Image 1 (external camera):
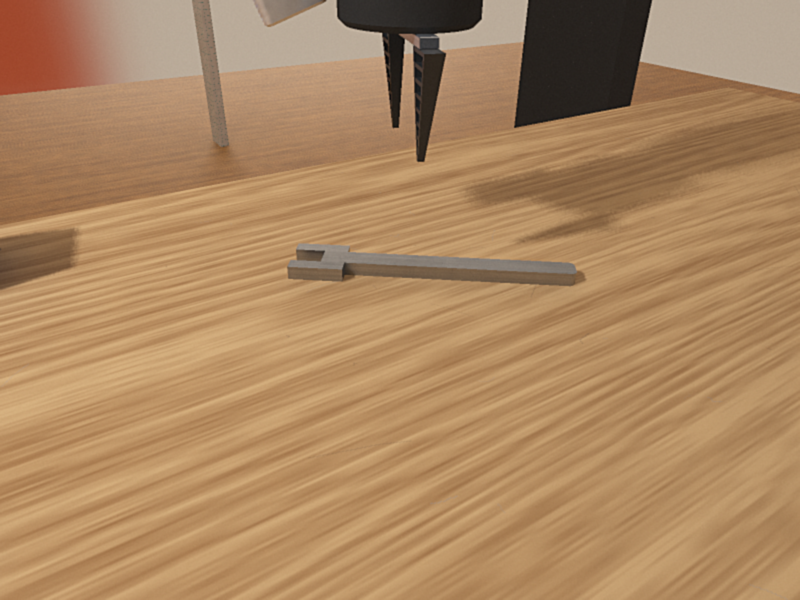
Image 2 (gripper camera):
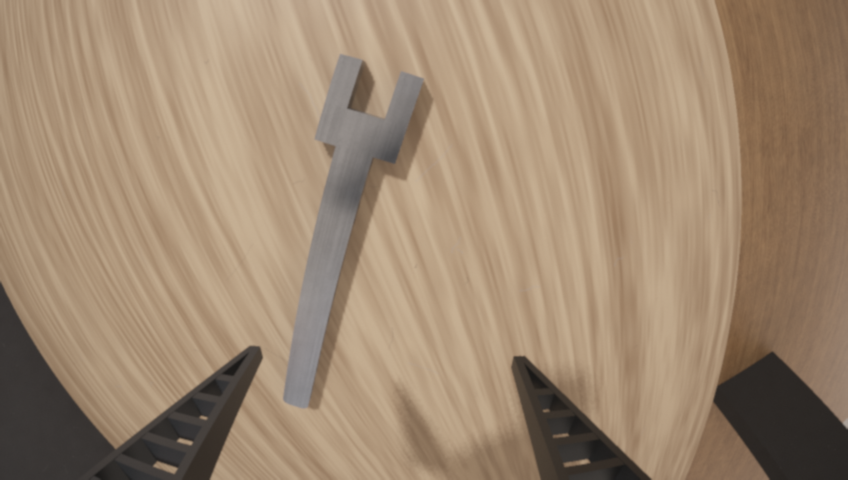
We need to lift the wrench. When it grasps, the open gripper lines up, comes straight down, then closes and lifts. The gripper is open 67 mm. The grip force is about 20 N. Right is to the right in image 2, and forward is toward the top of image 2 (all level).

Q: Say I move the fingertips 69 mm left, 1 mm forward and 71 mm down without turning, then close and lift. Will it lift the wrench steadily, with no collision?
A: No

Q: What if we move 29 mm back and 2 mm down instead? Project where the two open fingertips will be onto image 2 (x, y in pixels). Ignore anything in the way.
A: (286, 419) and (497, 427)

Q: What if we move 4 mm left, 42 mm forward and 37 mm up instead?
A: (104, 274) and (588, 295)

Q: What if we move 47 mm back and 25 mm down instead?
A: (312, 404) and (482, 410)

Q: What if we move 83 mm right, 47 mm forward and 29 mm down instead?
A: (555, 156) and (715, 177)

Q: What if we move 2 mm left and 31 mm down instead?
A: (288, 296) and (487, 302)

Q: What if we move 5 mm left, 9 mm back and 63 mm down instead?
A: (308, 276) and (466, 281)

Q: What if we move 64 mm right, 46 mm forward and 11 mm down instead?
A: (510, 167) and (715, 189)
